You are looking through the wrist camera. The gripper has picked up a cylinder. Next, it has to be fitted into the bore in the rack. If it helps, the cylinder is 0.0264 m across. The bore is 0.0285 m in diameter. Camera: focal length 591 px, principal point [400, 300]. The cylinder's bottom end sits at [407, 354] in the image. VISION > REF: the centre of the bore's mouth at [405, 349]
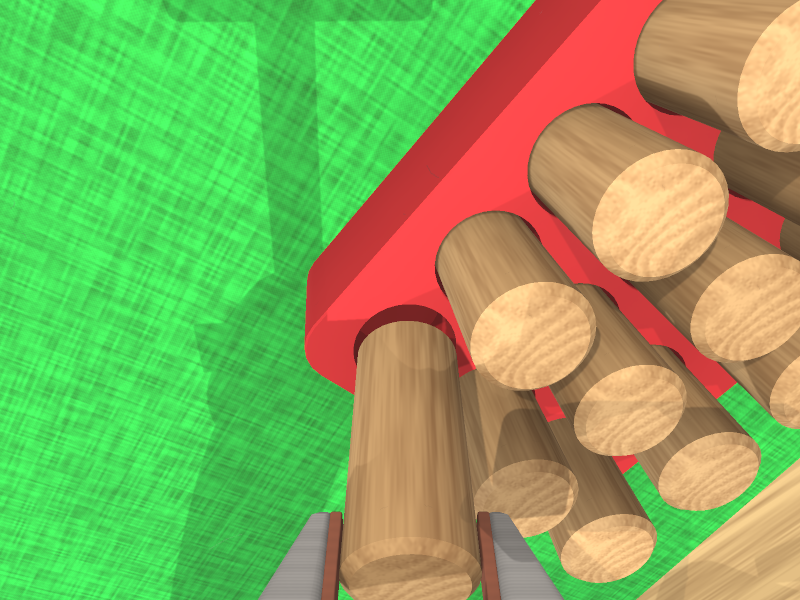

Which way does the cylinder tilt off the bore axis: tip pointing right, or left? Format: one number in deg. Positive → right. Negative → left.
8

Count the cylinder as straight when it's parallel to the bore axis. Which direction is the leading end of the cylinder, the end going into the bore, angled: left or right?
right

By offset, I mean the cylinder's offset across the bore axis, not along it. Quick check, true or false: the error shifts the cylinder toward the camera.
True

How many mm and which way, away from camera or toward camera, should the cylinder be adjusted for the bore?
0.6 mm away from the camera.

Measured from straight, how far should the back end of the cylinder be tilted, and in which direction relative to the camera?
6°, toward the camera

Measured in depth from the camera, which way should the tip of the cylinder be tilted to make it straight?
Away from the camera

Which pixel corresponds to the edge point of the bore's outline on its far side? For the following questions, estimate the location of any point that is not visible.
[414, 389]

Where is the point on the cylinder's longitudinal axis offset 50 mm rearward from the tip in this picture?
[409, 520]

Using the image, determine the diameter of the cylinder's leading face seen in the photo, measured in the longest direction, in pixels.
83 px

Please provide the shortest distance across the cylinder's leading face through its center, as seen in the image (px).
62 px

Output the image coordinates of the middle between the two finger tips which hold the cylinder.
[409, 519]

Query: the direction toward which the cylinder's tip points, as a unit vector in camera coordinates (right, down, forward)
[0.00, -0.59, 0.81]

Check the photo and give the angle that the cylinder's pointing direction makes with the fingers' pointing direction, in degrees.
0 degrees

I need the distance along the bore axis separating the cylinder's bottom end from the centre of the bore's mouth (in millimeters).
3.6 mm

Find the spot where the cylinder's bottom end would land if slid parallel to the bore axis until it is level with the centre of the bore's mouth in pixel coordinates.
[405, 347]
